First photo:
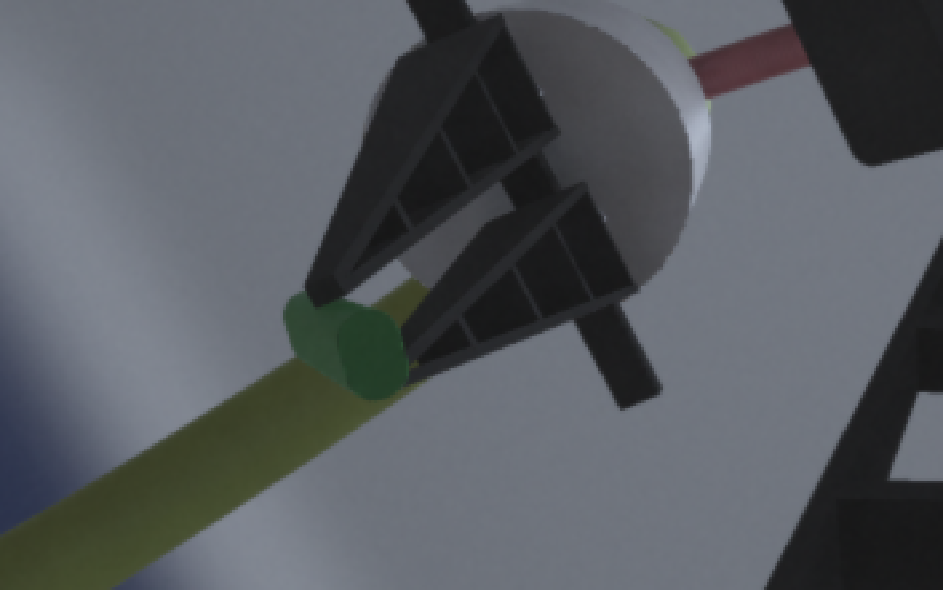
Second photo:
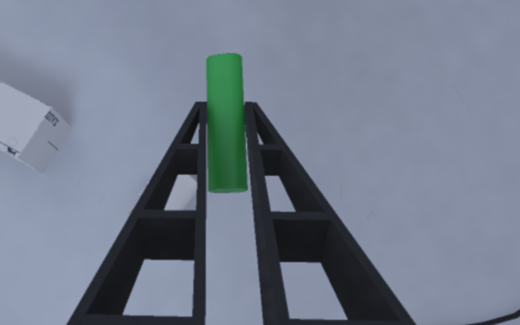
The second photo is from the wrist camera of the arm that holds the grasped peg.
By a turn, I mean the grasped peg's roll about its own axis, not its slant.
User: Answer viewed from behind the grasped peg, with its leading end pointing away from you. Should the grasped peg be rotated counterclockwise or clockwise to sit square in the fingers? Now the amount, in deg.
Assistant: clockwise, 13°
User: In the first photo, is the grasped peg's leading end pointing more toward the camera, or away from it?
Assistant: toward
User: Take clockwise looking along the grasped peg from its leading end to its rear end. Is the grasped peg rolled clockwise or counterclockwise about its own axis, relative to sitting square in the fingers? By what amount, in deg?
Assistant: clockwise, 13°
